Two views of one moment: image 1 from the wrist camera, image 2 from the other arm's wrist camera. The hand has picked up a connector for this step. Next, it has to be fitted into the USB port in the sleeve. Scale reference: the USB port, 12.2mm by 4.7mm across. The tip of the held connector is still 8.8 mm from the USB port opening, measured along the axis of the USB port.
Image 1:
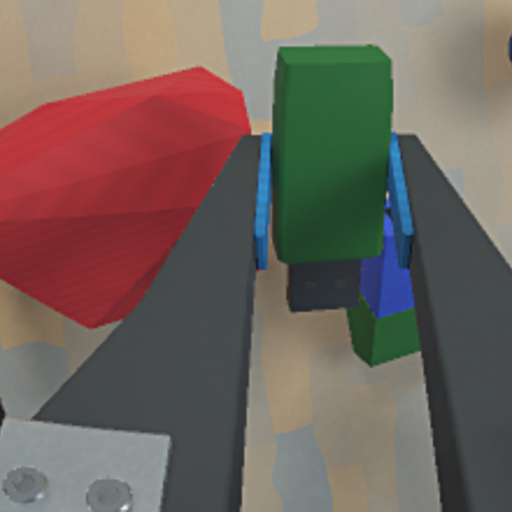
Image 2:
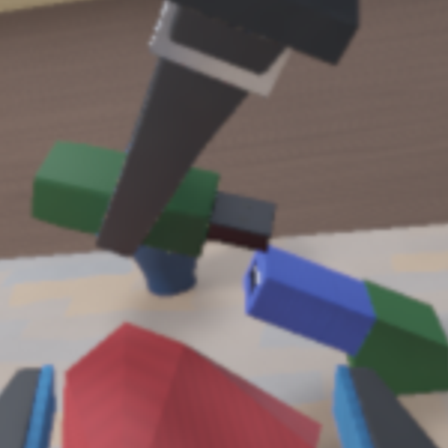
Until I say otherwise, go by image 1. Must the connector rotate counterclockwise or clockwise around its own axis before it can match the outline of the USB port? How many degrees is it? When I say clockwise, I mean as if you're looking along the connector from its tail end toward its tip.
10° counterclockwise
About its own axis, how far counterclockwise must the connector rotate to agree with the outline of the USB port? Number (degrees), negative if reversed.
10
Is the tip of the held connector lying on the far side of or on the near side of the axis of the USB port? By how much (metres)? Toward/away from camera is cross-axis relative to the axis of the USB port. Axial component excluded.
0.0376 m to the near side
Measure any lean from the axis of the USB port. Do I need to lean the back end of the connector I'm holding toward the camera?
Yes.
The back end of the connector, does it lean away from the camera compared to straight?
Yes
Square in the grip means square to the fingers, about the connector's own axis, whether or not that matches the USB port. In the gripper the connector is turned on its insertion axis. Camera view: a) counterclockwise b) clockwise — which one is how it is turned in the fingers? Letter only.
a
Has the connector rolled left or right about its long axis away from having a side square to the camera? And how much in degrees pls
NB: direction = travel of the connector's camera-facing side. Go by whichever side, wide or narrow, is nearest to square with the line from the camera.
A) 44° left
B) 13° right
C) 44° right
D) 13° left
B
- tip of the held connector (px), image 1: [322, 303]
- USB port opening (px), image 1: [412, 208]
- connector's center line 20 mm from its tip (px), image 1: [327, 205]
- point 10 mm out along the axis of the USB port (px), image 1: [416, 173]
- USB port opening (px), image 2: [253, 277]
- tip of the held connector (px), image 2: [272, 228]
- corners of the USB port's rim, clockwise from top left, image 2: [256, 257], [258, 281], [250, 298], [248, 273]
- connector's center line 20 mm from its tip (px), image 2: [171, 206]
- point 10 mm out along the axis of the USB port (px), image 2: [214, 262]
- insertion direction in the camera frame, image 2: [0.93, 0.36, 0.08]
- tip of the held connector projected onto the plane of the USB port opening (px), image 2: [313, 244]
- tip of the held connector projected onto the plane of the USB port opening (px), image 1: [321, 334]
